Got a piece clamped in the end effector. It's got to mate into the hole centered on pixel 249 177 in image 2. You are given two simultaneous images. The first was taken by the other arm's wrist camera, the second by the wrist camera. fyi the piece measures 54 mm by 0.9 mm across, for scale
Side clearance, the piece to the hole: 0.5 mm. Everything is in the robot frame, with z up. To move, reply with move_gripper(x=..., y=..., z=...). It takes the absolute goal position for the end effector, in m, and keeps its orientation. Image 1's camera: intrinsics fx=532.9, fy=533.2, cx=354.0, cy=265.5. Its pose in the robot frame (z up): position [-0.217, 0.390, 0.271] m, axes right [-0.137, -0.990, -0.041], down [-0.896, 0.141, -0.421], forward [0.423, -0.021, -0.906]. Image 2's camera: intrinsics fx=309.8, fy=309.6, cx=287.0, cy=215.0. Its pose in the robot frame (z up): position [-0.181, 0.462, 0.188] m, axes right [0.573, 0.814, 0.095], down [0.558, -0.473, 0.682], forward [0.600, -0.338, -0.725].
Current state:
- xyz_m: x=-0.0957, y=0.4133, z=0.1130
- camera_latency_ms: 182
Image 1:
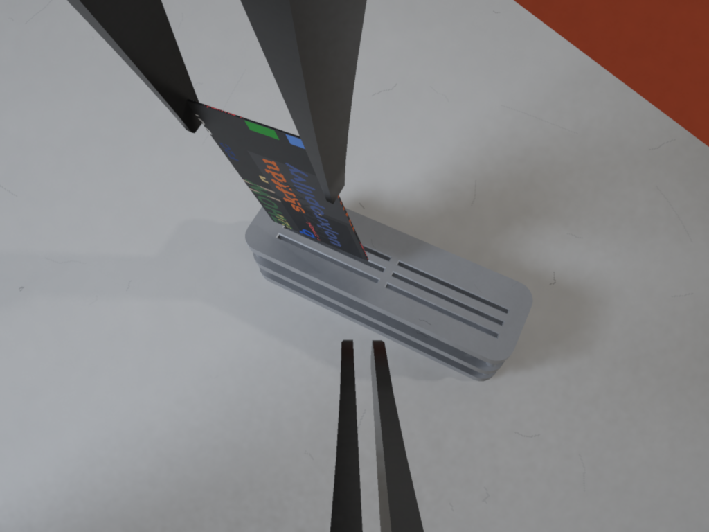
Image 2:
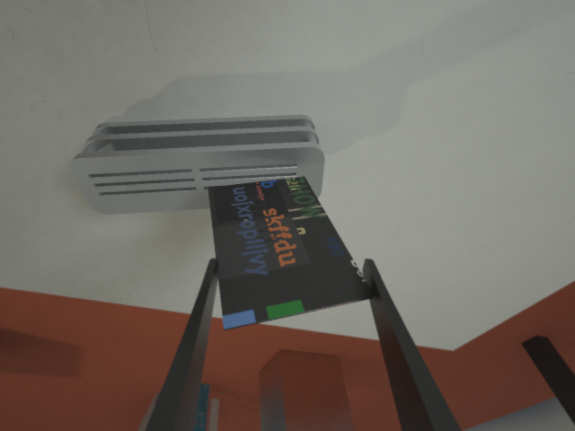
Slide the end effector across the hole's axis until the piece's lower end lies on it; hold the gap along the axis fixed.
move_gripper(x=-0.0953, y=0.4074, z=0.1130)
